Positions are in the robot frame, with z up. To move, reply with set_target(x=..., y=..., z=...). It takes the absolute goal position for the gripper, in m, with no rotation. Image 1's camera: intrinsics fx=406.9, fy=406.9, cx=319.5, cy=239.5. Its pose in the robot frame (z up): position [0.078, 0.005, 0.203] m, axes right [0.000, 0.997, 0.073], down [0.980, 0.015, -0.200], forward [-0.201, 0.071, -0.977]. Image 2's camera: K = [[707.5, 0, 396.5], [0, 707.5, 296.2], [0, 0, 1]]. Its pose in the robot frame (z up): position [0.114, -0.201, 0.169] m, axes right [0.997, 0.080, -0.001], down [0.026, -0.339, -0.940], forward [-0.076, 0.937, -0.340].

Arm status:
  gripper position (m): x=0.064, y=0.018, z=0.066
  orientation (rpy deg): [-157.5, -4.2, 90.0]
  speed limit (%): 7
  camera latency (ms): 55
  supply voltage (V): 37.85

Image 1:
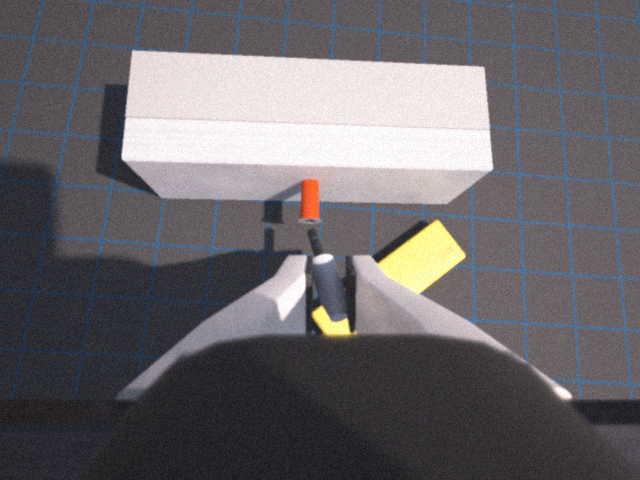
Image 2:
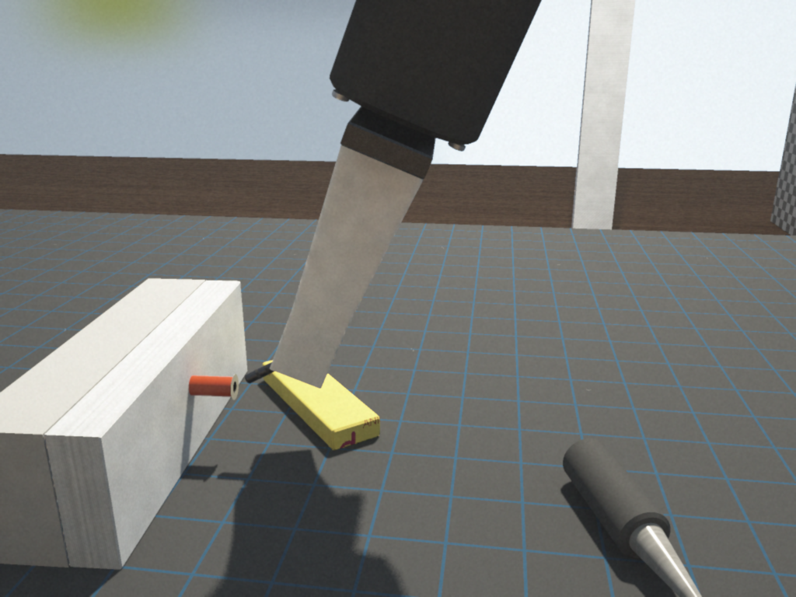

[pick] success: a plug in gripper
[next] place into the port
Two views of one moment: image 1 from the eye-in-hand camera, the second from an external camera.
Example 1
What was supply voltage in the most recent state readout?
37.85 V
